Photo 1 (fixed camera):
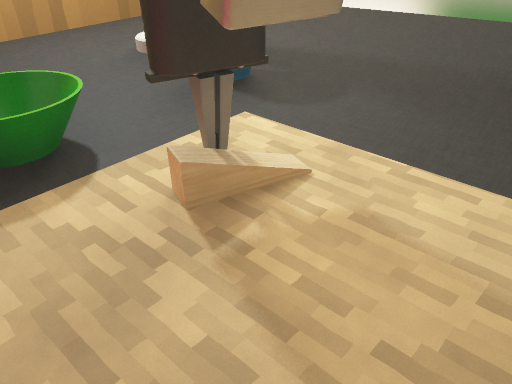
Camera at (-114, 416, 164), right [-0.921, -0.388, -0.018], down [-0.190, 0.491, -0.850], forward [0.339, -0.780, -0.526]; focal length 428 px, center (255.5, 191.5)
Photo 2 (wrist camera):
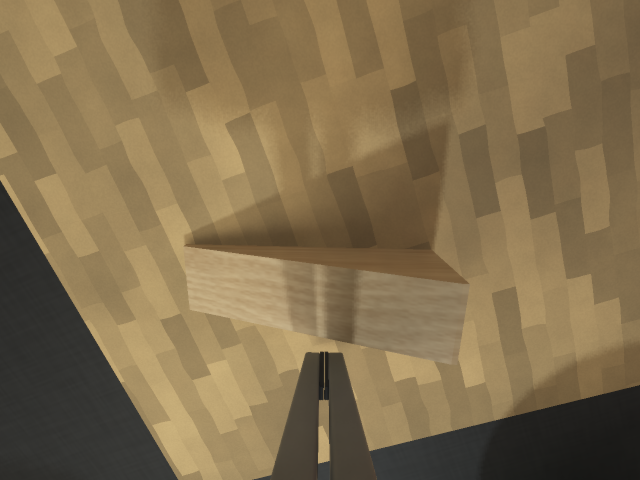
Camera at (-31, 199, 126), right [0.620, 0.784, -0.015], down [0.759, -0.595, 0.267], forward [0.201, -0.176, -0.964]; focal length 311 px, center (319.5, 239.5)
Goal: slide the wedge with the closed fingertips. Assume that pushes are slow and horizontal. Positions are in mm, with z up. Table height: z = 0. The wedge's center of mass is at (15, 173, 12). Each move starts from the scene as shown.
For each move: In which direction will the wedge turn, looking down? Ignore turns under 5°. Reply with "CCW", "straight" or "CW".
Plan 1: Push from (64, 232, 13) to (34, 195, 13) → straight
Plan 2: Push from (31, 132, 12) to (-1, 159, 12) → CW
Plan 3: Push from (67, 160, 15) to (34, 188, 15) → CCW
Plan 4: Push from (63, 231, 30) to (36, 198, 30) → straight
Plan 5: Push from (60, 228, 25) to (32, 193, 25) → straight
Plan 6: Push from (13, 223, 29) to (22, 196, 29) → CW
